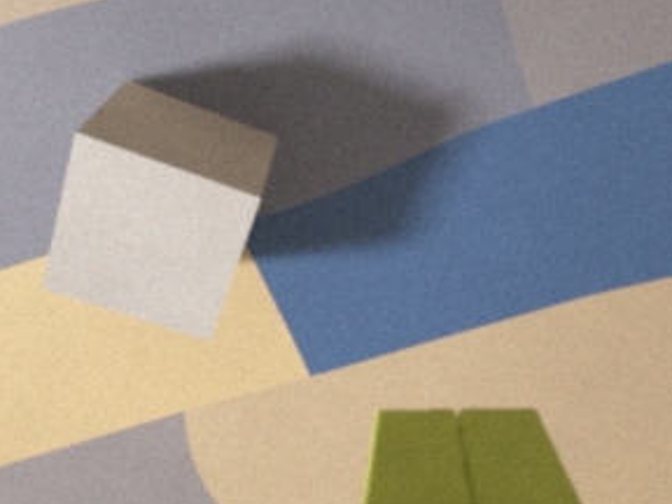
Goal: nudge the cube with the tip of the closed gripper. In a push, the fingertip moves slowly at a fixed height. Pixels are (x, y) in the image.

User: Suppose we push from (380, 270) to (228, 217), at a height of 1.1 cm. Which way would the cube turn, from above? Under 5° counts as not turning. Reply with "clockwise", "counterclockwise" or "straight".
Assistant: straight
